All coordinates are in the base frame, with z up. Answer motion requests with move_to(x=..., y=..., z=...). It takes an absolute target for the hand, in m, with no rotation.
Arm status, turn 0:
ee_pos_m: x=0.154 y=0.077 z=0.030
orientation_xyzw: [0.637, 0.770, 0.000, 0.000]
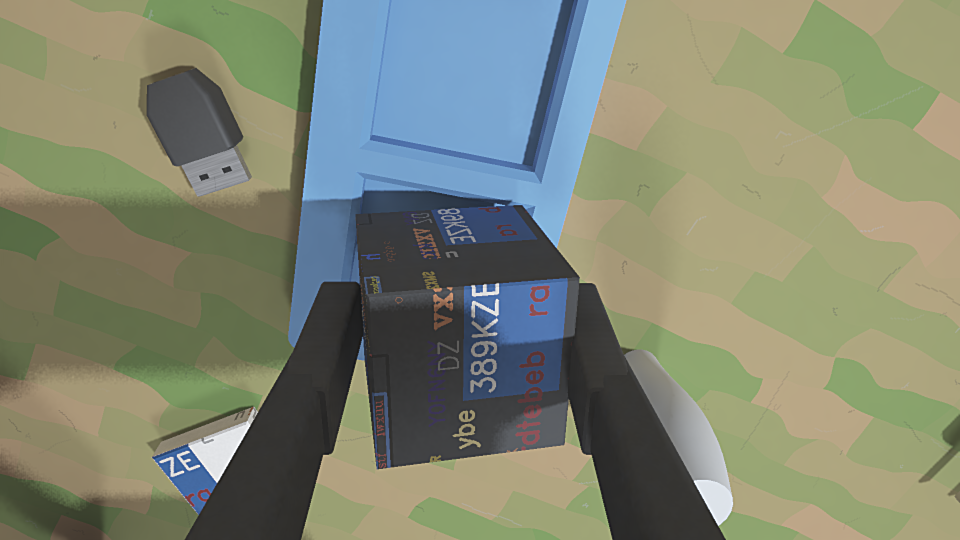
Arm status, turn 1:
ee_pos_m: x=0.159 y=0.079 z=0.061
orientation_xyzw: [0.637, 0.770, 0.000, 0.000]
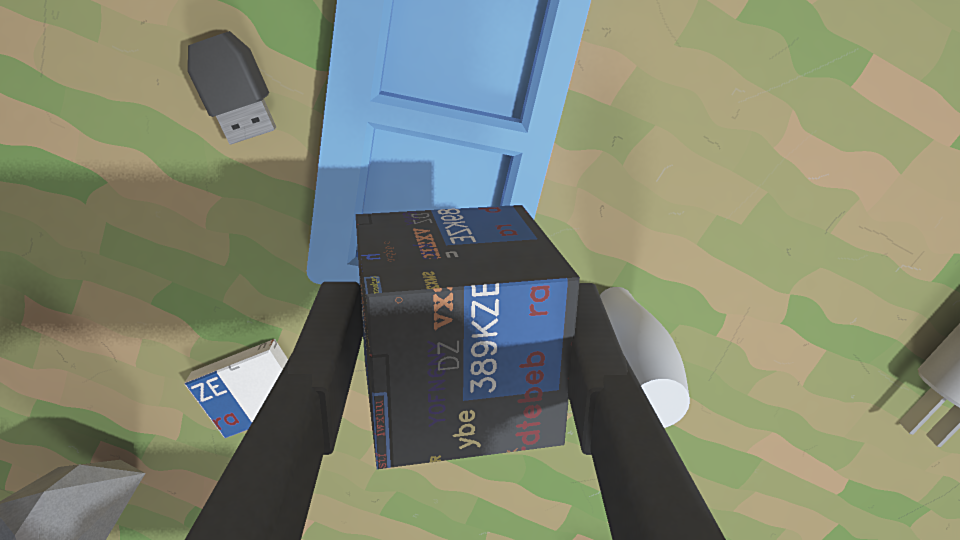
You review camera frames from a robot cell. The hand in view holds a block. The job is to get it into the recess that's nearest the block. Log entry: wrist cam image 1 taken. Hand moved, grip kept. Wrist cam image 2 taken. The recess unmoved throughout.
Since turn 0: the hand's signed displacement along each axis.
x=0.005 y=0.002 z=0.031
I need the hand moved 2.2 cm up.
move_to(x=0.159, y=0.079, z=0.083)
